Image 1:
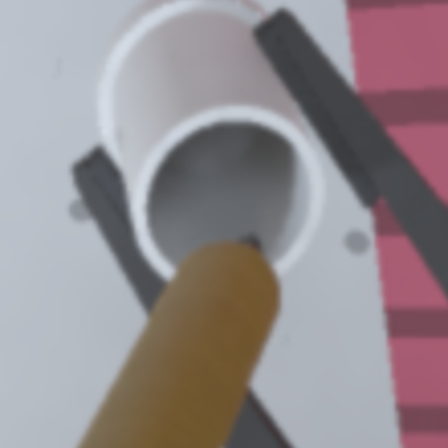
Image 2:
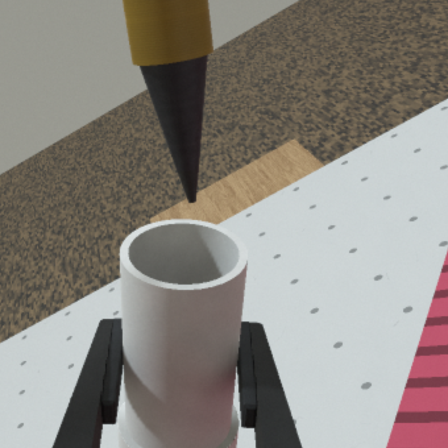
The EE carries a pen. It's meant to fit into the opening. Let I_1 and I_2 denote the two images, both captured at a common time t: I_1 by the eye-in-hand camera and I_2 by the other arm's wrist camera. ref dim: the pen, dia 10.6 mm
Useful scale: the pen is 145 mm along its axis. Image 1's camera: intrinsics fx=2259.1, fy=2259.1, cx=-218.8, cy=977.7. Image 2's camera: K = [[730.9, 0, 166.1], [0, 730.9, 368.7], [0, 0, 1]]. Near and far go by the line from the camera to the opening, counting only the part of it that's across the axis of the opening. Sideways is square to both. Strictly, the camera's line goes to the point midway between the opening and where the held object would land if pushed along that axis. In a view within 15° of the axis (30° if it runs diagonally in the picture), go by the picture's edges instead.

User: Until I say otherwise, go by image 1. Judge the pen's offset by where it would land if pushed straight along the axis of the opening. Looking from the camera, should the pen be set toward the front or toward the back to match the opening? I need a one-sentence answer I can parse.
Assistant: It should be set toward the front.
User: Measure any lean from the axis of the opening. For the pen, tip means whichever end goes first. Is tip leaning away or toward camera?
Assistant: away
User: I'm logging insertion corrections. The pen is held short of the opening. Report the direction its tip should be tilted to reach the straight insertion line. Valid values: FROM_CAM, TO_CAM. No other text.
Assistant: TO_CAM
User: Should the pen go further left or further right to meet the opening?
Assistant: left
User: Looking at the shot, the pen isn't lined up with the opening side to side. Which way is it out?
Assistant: Right
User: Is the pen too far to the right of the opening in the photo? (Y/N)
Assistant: Y
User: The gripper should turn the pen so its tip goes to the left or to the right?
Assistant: So the tip goes to the left.
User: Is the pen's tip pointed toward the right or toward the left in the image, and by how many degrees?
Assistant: Toward the right, 12°
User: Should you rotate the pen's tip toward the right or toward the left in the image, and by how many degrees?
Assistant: Toward the left, 12°
